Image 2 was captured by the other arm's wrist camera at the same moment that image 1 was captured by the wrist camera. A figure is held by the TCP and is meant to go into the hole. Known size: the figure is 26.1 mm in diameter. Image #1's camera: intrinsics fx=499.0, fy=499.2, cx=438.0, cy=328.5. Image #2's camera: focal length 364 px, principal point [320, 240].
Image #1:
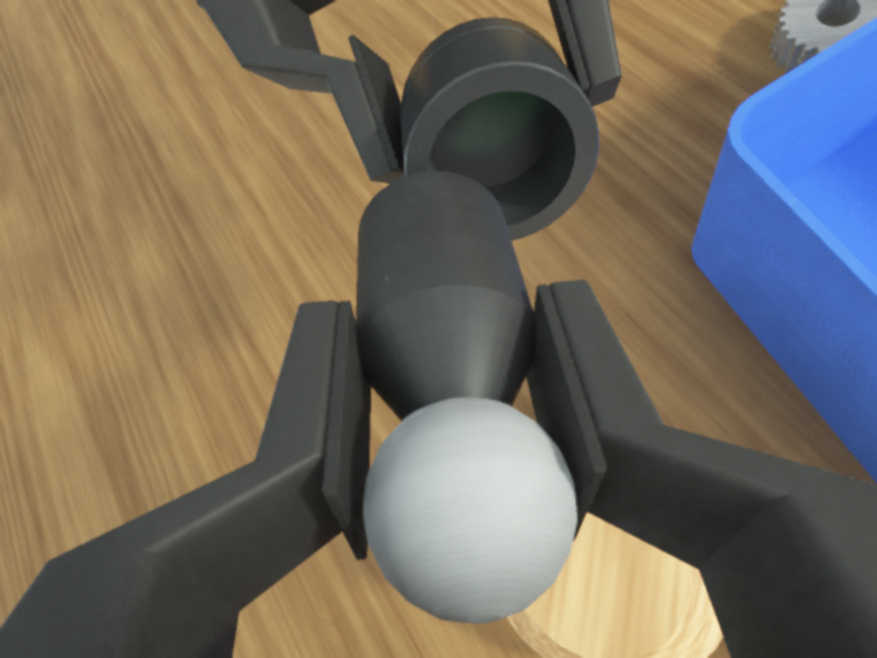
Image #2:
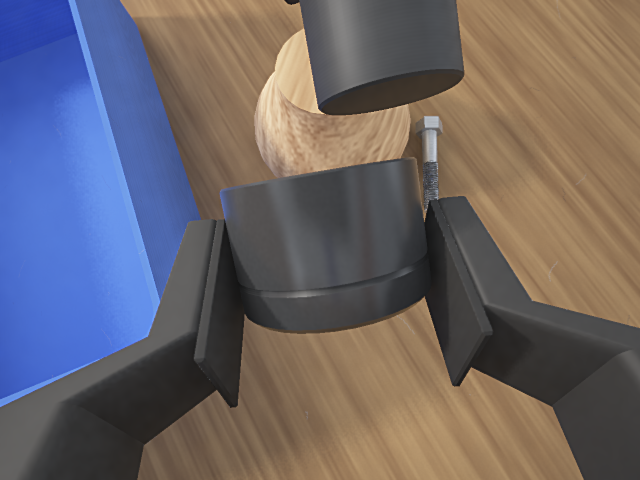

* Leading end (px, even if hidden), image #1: [432, 236]
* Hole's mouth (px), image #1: [501, 166]
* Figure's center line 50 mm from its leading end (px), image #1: [469, 511]
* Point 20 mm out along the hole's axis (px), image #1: [522, 231]
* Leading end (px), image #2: [388, 97]
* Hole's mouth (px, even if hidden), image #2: [317, 174]
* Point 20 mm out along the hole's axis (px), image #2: [298, 61]
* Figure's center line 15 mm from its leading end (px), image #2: [375, 9]
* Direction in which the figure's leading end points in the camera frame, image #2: [0.18, 0.97, 0.15]
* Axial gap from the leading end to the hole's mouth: 0.011 m
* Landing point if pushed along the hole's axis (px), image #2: [396, 160]
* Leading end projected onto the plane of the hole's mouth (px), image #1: [428, 200]

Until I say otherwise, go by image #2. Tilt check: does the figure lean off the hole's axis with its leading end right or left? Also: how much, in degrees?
Right, 1°

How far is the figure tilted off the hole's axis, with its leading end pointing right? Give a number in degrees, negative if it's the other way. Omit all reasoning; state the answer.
1

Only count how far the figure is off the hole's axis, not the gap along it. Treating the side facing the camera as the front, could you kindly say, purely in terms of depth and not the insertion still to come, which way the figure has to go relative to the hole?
Toward the front

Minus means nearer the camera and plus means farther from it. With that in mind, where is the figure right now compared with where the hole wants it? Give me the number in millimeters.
+2 mm

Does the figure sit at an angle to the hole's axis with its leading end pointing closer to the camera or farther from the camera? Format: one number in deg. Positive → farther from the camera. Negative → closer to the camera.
0

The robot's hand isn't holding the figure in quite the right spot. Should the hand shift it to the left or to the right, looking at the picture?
It should shift it to the left.
